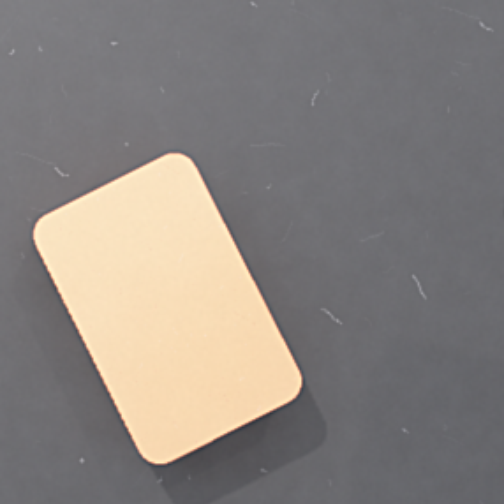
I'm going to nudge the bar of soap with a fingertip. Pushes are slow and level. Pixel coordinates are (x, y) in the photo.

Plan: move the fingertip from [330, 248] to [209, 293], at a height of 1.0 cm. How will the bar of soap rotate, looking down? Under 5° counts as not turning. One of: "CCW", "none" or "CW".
none
